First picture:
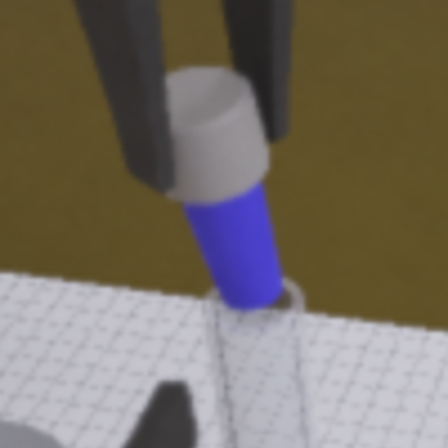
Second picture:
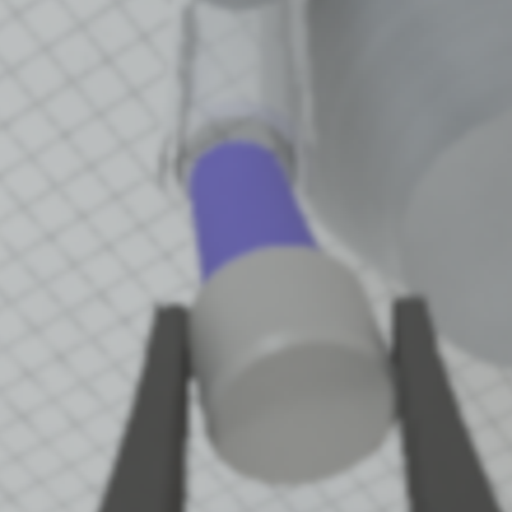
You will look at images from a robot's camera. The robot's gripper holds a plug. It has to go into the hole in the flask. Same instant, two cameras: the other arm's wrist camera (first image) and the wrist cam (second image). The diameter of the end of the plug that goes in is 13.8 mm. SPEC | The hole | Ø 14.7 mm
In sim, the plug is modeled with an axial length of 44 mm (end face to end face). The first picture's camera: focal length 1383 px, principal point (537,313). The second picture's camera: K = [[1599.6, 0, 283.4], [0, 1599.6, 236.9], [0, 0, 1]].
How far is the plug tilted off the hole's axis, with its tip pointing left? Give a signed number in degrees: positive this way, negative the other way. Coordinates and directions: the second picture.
9
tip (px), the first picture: (251,290)
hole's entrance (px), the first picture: (253,303)
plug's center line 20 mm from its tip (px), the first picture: (226,207)
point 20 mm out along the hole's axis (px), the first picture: (242,213)
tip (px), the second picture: (236,183)
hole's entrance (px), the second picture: (236,170)
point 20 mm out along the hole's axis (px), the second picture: (235,263)
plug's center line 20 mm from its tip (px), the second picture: (264,277)
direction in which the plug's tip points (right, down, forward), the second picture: [-0.18, -0.54, 0.83]
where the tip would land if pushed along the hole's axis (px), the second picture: (236,170)
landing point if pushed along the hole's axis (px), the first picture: (253,302)

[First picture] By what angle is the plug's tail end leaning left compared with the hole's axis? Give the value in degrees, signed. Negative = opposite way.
8
